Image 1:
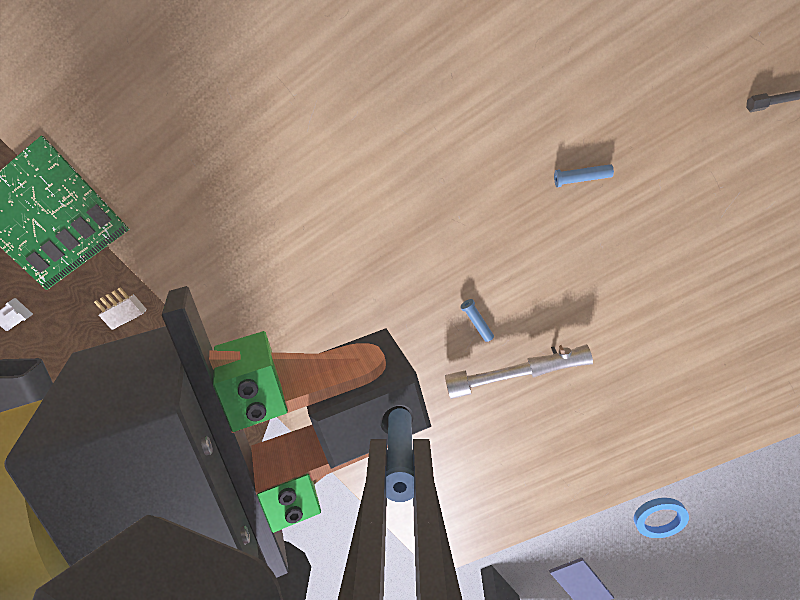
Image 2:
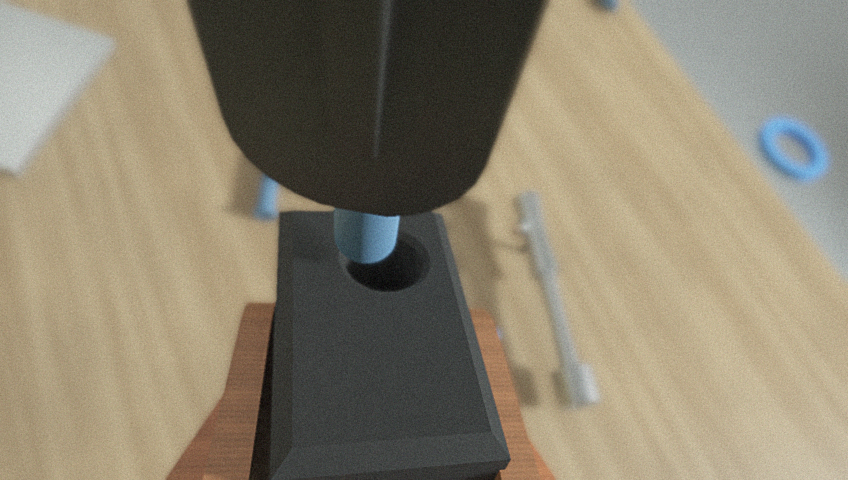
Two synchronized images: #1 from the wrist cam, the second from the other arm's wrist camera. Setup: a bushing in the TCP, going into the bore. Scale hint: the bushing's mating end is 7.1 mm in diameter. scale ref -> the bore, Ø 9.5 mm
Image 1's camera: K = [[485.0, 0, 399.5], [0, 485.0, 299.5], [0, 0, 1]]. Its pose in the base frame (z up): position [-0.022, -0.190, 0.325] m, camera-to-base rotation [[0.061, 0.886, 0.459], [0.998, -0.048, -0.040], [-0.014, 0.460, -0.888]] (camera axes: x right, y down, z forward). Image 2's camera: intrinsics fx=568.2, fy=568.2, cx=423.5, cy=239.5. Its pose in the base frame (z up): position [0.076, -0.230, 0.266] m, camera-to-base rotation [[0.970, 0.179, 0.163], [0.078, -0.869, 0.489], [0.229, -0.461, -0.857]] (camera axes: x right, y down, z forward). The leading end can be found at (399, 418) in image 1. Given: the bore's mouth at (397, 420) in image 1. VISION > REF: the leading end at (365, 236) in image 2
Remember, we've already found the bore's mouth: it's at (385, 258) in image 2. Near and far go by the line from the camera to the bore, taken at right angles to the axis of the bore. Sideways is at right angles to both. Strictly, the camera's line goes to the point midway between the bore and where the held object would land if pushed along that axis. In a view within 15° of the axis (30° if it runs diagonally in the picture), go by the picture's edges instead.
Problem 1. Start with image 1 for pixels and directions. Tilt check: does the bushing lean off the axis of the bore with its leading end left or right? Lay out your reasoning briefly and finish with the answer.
Leading end at (399, 418)
30 mm back along its center line: (399, 486)
If it were straight, that would be at (434, 483)
The difference has a component of 31.7 px left
At about 3.96 px/mm, that's 31.7 / 3.96 = 8.0 mm
Its rear end leans asin(8.0 / 30) = 15° that way, so its leading end points right
Answer: right
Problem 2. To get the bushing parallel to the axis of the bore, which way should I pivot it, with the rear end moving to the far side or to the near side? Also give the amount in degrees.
far side, 7°
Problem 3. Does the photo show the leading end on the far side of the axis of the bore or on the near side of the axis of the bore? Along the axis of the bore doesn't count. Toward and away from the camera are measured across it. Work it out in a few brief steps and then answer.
Image 1: leading end at (399, 418), bore at (397, 420)
Image 2: leading end at (365, 236), bore at (385, 258)
Let g be the gap along the axis, d the offset away from image 1's camera, and s the offset to the right in image 1
s ≈ 1.1 mm
In image 1 it looks -0.1 mm out along the axis: 0.62 g + 0.79 d = -0.1
In image 2 it looks -2.6 mm across the axis (right is positive): 0.94 d - 0.35 s = -2.6
Solving: g = 2.8 mm, d = -2.4 mm
Answer: near side
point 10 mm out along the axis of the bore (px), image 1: (406, 438)
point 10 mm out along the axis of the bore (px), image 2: (395, 193)
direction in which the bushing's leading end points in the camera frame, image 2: [-0.12, 0.50, 0.86]
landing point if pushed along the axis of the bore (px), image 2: (363, 253)
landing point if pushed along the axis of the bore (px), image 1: (397, 413)
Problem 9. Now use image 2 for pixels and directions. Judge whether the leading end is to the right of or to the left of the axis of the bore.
left
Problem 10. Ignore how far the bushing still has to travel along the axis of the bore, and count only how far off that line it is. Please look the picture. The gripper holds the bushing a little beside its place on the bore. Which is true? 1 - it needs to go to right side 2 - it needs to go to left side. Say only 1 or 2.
1
